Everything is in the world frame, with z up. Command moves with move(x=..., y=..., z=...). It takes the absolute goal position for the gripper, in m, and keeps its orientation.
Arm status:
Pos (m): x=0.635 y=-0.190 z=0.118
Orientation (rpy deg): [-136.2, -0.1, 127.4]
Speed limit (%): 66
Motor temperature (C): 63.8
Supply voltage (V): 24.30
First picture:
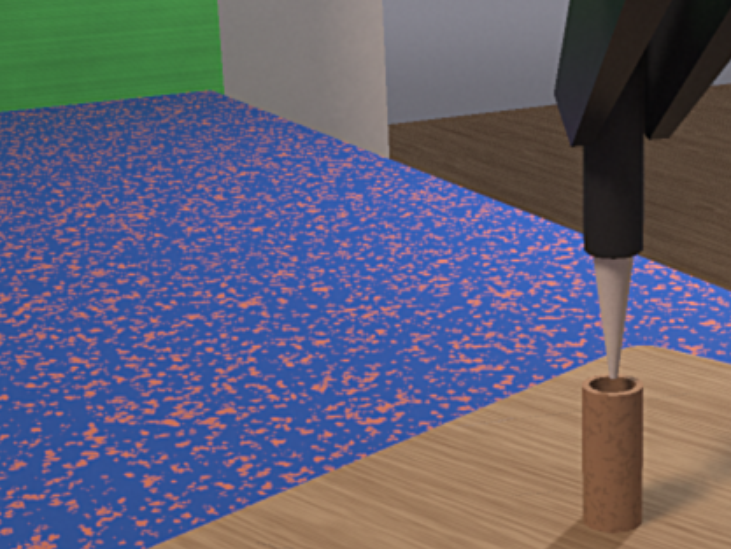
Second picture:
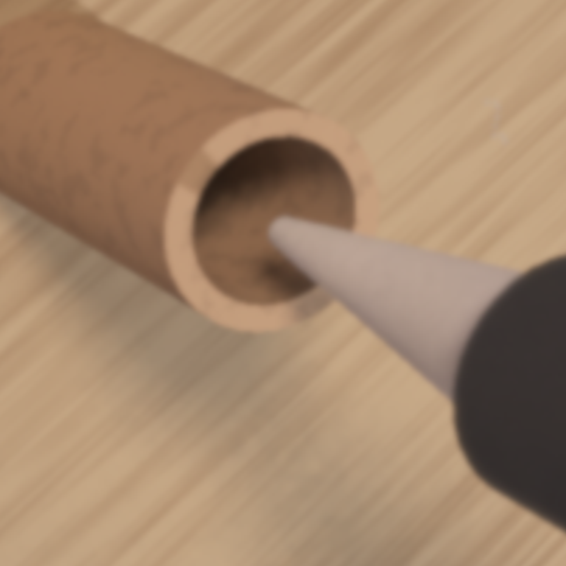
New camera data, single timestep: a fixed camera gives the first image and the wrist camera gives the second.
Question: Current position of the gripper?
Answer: x=0.635 y=-0.190 z=0.118
